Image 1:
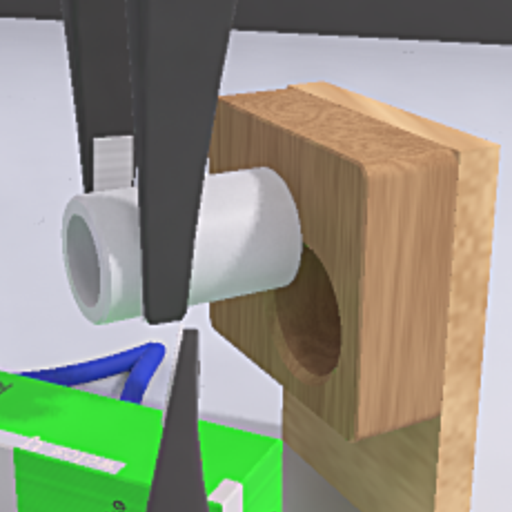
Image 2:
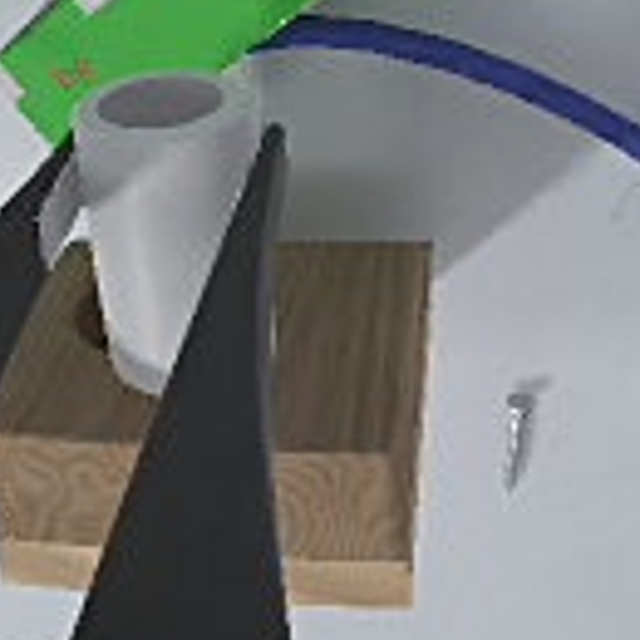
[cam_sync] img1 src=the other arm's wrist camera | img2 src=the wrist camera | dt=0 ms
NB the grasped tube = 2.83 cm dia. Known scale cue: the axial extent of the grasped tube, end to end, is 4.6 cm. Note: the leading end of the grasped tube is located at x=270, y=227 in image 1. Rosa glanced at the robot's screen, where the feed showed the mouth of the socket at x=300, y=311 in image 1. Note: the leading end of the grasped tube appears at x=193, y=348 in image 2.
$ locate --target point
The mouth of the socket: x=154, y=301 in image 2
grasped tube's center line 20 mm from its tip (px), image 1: x=193, y=241
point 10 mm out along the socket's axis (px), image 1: x=262, y=320
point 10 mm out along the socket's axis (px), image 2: x=147, y=254
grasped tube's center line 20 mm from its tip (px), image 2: x=179, y=248
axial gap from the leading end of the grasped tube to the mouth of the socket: 2 mm
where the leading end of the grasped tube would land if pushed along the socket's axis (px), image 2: x=195, y=357
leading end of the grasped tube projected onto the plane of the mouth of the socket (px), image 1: x=276, y=226
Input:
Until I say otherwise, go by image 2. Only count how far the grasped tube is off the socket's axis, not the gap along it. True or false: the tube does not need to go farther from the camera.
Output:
False
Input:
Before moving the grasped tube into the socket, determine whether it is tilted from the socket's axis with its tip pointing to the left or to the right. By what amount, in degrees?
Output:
0°
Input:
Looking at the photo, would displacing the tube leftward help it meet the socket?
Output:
Yes
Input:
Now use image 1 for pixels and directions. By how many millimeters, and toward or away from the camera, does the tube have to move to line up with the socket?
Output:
3 mm toward the camera.
